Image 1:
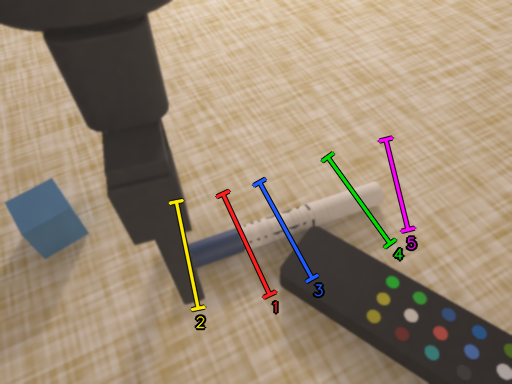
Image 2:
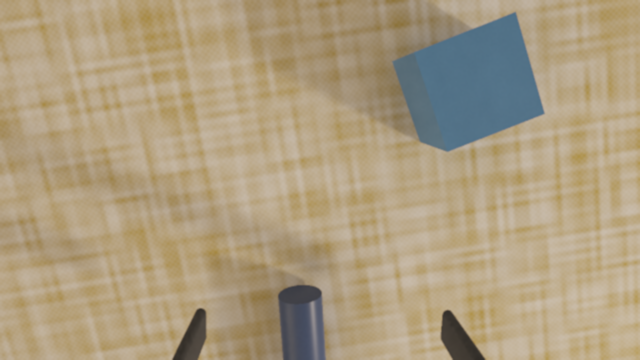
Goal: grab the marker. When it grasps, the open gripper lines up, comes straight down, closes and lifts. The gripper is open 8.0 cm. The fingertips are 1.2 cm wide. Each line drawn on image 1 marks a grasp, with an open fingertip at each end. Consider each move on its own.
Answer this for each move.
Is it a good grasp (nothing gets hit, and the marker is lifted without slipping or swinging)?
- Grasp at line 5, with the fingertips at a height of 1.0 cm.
No.
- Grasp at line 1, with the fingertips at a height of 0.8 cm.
Yes.
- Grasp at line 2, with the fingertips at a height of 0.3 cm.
Yes.
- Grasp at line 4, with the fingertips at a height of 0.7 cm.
Yes.
